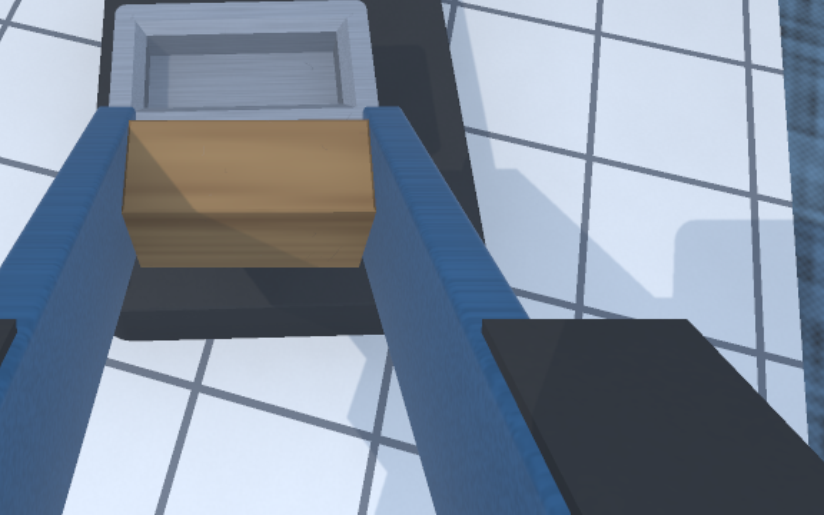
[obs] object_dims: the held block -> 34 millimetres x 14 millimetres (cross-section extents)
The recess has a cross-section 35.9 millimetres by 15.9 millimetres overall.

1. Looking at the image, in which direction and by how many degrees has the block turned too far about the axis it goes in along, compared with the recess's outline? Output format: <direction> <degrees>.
clockwise 1.6

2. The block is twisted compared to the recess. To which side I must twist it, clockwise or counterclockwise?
Counterclockwise

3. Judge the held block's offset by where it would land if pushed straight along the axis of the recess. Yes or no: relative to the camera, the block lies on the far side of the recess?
No

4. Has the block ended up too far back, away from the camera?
No

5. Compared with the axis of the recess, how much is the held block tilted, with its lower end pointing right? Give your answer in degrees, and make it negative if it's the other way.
0.5

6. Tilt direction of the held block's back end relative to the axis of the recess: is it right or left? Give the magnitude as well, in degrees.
Left, 0.5°
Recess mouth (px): x=242, y=62
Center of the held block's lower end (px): x=249, y=226
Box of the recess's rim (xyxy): [142, 25, 344, 102]
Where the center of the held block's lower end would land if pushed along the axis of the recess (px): x=249, y=230
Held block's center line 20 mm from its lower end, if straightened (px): x=250, y=171
